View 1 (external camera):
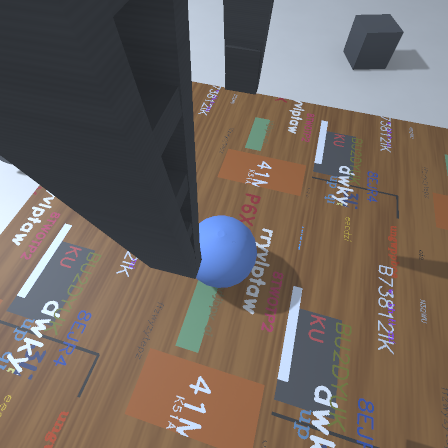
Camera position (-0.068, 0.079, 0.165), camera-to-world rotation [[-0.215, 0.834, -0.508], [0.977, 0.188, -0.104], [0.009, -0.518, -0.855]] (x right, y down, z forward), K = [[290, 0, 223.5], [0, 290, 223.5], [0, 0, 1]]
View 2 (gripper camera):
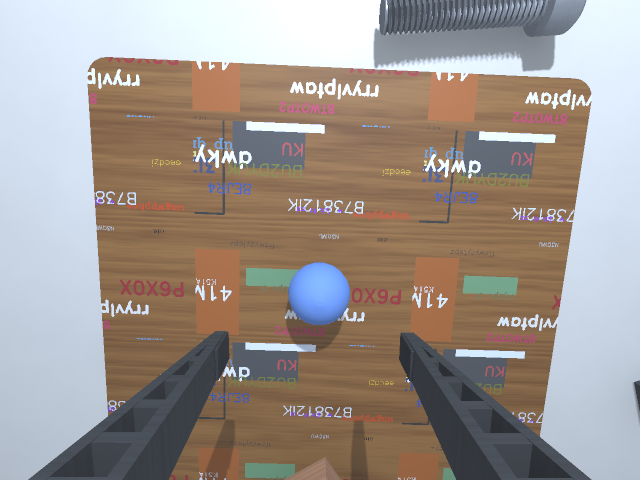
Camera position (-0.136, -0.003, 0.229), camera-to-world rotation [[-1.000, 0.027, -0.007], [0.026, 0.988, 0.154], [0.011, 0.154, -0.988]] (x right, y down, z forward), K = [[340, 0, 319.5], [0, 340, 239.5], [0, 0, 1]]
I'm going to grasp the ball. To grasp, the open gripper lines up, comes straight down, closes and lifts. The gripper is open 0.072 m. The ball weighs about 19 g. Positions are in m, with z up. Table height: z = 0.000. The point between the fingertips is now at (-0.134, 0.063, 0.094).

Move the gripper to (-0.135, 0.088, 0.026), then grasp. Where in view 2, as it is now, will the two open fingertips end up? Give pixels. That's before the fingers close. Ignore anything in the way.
(261, 333) and (374, 333)

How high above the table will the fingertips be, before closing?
0.026 m

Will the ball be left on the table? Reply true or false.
true

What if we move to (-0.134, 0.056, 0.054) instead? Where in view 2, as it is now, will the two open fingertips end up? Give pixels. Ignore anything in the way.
(247, 297) and (381, 298)

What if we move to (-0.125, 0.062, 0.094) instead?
(209, 343) and (379, 344)
